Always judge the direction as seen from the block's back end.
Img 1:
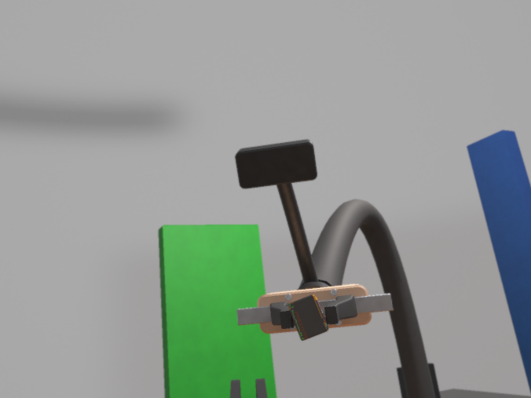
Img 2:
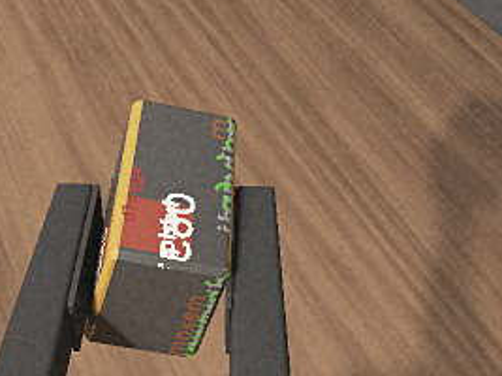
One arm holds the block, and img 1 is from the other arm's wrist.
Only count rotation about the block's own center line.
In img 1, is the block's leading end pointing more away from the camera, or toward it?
Toward
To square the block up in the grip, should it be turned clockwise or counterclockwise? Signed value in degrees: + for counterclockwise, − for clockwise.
15
